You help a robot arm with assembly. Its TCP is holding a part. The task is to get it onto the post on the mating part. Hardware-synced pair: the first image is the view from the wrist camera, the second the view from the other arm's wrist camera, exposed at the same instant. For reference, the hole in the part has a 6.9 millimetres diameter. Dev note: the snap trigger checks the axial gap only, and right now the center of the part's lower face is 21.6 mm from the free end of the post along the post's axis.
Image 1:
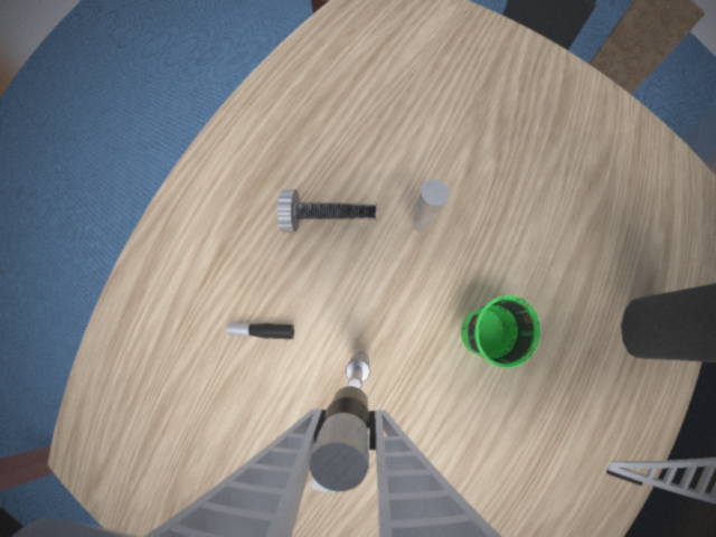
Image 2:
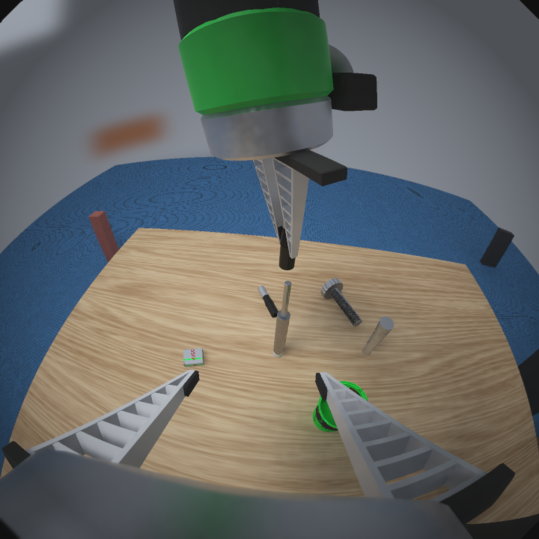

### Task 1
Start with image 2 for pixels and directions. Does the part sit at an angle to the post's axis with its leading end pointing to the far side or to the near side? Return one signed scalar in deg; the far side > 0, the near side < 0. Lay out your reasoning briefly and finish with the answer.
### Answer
Leading end at (286, 265)
10 mm back along its center line: (287, 256)
If it were straight, that would be at (287, 256)
The difference has a component of 0.1 px to the near side
At about 0.76 px/mm, that's 0.1 / 0.76 = 0.1 mm
Its tail end leans asin(0.1 / 10) = 1° that way, so its leading end points to the far side
So: 1

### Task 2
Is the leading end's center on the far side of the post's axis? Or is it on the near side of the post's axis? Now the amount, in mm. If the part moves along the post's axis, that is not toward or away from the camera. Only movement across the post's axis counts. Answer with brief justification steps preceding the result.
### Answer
Leading end at (286, 265), post at (288, 282)
Gap along the axis ≈ 21.6 mm
Pushed straight on, it lands at (284, 283)
Its miss has a component of 0.9 px to the near side
Scale that way ≈ 0.78 px/mm
Offset = 0.9 / 0.78 = 1.2 mm
So: 1.2 mm to the near side
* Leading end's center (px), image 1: (350, 402)
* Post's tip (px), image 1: (354, 384)
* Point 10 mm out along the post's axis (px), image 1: (353, 388)
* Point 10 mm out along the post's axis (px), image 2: (289, 274)
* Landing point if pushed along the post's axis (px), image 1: (353, 392)

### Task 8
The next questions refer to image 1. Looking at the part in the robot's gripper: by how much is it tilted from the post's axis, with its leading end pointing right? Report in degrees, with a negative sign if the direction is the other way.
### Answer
0
